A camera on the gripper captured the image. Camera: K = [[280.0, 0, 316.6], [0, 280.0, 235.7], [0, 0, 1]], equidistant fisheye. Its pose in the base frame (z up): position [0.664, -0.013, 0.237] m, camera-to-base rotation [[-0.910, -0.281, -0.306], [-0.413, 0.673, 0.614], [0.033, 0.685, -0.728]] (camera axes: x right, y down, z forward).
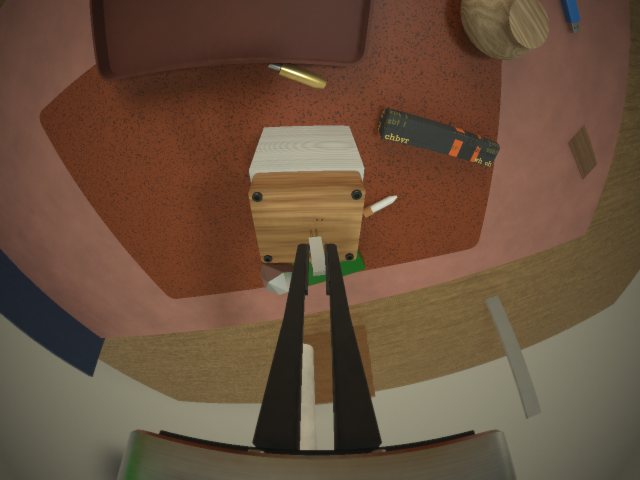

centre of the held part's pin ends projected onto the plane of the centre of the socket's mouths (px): [313, 228]
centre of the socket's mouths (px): [319, 220]
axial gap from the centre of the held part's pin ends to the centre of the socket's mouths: 0.2 cm

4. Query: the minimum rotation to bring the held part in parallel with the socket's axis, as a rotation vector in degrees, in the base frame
[3, 7, 0]

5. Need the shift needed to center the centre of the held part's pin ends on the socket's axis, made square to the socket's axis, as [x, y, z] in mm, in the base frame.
[-1.1, -8.2, 0.0]

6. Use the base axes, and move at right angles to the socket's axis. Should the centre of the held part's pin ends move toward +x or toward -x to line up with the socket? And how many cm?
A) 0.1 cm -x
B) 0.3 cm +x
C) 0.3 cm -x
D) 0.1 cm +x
A

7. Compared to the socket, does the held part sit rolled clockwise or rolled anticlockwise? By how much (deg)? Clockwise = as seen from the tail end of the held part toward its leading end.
Hard to tell from this view: somewhere between 23° clockwise and 18° anticlockwise. I'd look again from closer, or from another side.
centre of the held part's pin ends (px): [313, 229]
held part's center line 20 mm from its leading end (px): [317, 253]
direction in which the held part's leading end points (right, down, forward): [-0.13, -0.75, 0.65]

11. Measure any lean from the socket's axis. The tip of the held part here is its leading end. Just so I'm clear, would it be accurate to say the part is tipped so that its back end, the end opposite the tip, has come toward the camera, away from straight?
No

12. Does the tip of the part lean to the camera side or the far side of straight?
It leans to the camera side, by 6°.

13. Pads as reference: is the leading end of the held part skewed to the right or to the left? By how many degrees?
7° left

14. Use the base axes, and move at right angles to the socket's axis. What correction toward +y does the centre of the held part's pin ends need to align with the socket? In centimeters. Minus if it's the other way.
-0.8
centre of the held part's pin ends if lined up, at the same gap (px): [319, 221]

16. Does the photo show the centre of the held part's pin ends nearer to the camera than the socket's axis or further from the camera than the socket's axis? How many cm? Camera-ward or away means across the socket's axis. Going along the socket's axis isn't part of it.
0.7 cm further

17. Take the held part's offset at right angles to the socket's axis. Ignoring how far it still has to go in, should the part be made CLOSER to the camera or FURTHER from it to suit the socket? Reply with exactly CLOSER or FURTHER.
CLOSER
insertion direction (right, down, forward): [-0.03, -0.68, 0.73]

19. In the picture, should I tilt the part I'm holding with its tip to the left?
No

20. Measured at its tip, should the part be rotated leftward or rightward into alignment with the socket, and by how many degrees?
Rightward, 5°

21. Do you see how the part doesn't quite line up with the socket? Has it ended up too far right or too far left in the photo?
It's ended up too far left.

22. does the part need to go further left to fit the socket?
no
